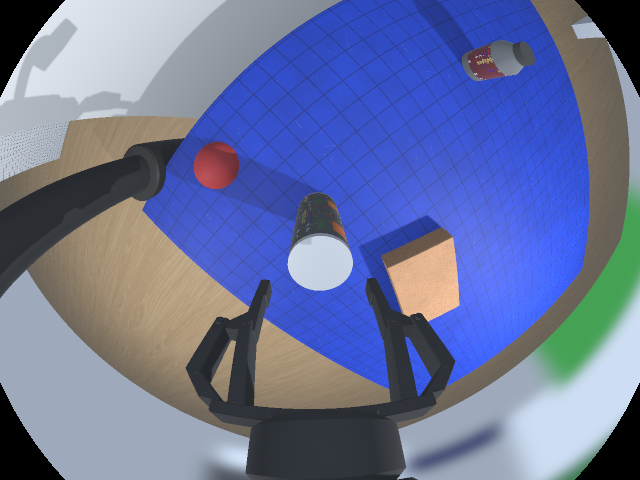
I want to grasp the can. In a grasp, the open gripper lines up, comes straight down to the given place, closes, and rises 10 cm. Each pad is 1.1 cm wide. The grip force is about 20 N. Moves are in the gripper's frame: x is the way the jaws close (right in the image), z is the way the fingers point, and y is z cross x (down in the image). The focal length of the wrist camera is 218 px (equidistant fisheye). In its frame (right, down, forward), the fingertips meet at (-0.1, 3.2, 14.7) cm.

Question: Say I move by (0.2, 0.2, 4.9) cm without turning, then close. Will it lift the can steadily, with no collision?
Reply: Yes.

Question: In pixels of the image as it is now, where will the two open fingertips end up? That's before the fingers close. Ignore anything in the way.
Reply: (283, 253) and (357, 252)

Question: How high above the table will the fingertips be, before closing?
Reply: 11.5 cm

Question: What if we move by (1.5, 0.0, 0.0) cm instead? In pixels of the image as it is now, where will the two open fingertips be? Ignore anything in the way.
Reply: (293, 286) and (386, 283)

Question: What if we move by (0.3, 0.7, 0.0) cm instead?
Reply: (276, 294) and (368, 292)

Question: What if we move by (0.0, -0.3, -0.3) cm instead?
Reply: (269, 285) and (367, 283)

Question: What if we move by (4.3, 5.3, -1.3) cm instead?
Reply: (331, 346) and (408, 339)
